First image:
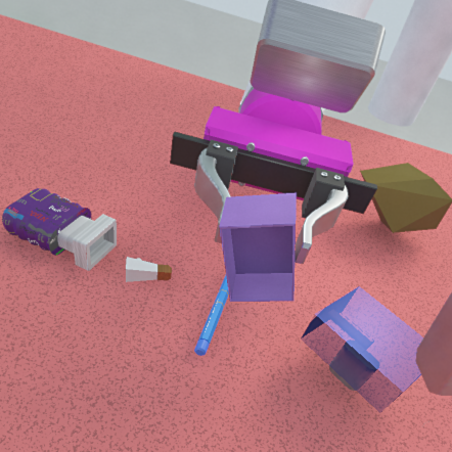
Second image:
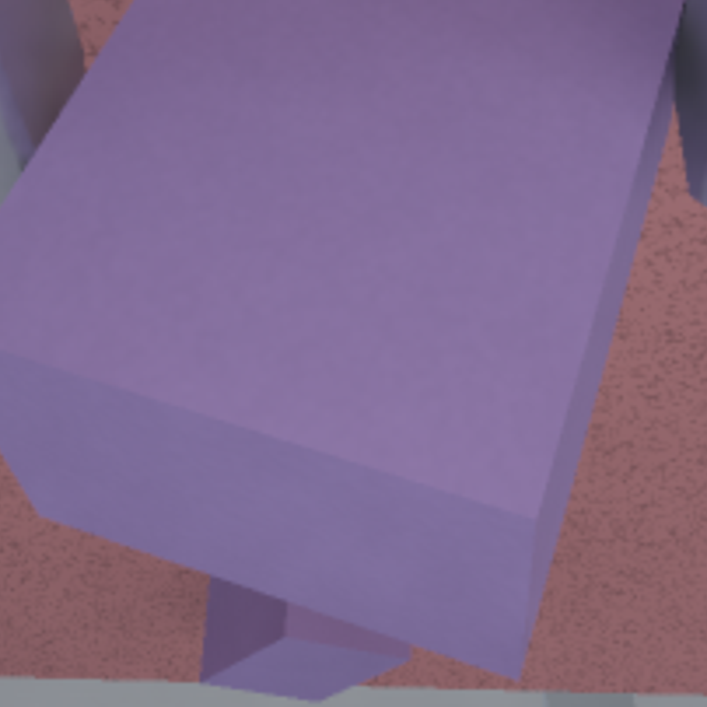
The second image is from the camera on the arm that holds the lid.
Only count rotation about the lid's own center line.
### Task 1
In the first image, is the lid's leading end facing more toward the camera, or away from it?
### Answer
toward

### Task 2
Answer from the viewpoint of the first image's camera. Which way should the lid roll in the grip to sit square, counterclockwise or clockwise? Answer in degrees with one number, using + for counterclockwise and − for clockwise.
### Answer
-18

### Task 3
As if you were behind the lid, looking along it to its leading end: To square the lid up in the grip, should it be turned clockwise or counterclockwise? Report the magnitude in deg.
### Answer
18° counterclockwise

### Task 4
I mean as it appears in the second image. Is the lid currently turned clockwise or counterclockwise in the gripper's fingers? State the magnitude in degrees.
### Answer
18° clockwise
